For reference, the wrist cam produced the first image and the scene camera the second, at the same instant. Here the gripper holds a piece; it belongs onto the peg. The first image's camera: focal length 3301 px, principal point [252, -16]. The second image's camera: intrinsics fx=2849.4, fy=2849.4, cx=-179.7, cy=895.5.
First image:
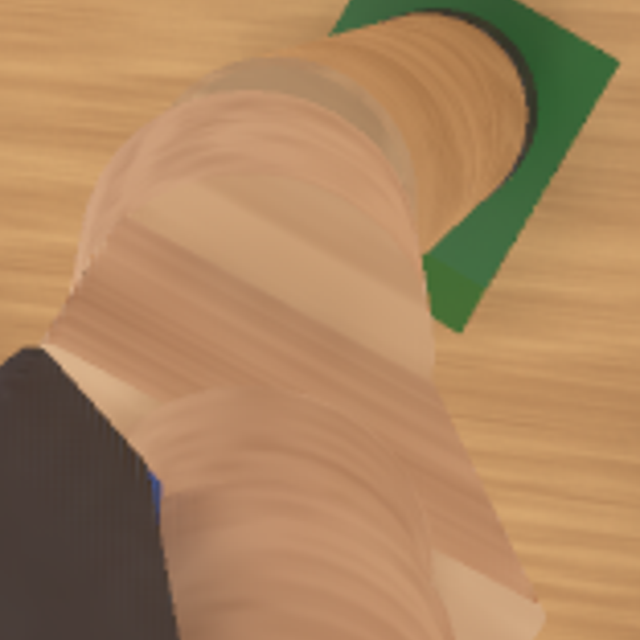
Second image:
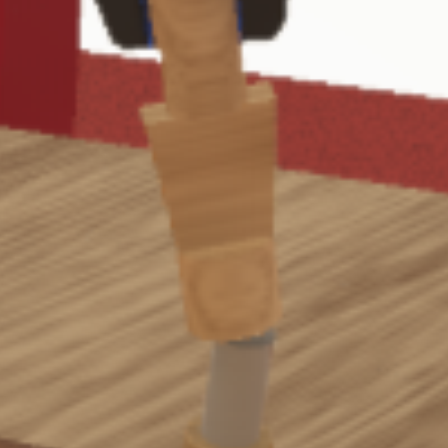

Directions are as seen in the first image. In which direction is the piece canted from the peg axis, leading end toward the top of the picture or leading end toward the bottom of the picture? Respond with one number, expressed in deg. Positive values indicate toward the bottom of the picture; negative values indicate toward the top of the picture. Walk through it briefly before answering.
Leading end at [248, 252]
50 mm back along its center line: [247, 617]
If it were straight, that would be at [43, 381]
The difference has a component of 237.1 px toward the bottom of the picture
At about 24.98 px/mm, that's 237.1 / 24.98 = 9.5 mm
Its back end leans asin(9.5 / 50) = 11° that way, so its leading end points toward the top of the picture
Answer: -11

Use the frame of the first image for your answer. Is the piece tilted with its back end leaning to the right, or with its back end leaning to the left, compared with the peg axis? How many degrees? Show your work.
Leading end at [248, 252]
50 mm back along its center line: [247, 617]
If it were straight, that would be at [43, 381]
The difference has a component of 196.7 px to the right
At about 24.62 px/mm, that's 196.7 / 24.62 = 8.0 mm
Its back end leans asin(8.0 / 50) = 9° that way, so its leading end points to the left
Answer: right, 9 degrees

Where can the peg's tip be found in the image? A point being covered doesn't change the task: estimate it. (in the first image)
[211, 233]

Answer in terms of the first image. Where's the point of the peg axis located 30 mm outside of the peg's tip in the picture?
[99, 295]

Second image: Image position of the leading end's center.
[234, 319]

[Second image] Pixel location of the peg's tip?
[245, 332]

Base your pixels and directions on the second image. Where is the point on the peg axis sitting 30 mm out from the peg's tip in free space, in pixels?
[267, 190]

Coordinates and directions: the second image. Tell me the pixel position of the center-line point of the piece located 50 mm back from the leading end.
[203, 71]

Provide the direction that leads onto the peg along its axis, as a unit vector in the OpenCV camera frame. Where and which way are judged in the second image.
[-0.04, 0.75, 0.65]

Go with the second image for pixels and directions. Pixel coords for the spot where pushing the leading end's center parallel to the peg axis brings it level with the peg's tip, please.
[232, 334]

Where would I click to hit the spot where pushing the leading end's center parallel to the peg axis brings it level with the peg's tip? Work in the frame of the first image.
[258, 247]

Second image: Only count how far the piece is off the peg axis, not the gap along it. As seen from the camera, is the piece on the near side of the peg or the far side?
near

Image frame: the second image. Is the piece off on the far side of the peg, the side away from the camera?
No
